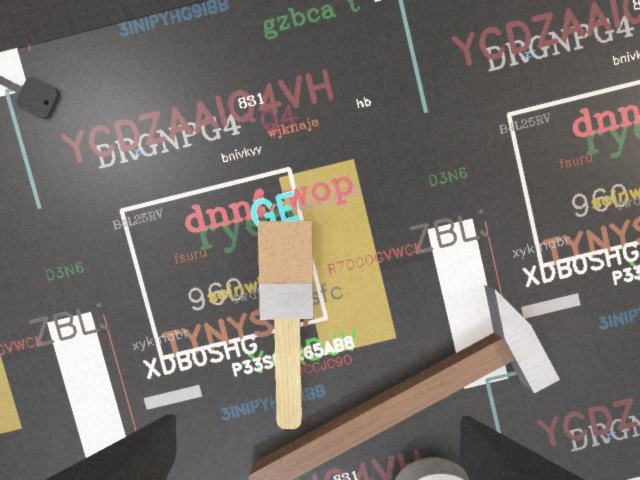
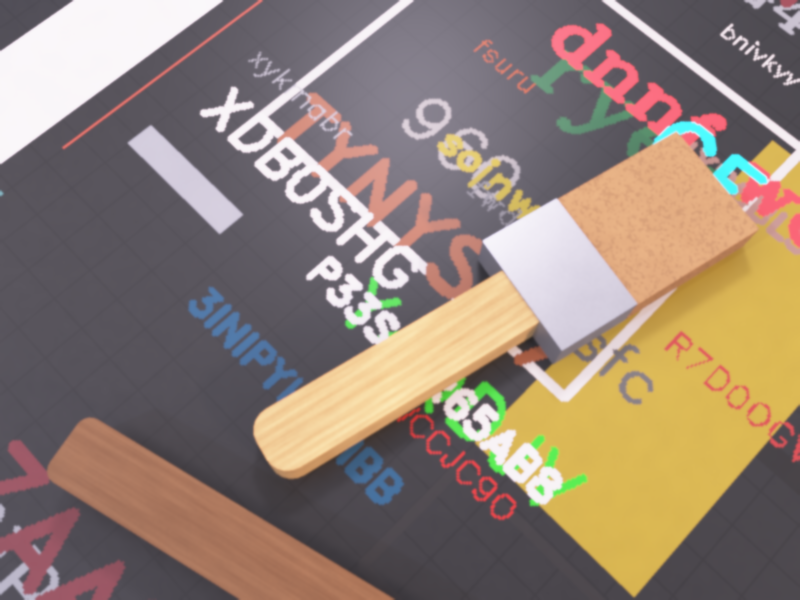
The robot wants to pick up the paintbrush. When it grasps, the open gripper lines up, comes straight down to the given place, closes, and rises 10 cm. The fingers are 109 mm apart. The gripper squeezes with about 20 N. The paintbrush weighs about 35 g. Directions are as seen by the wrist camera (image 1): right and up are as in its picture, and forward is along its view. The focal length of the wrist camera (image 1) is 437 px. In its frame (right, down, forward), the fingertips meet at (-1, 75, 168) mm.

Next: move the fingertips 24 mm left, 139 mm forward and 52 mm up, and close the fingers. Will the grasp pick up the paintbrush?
No.

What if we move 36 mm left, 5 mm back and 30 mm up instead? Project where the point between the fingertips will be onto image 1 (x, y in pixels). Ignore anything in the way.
(220, 361)

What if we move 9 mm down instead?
(318, 459)

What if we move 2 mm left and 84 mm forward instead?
(315, 370)

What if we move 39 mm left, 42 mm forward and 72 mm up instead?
(236, 246)

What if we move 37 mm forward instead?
(318, 400)
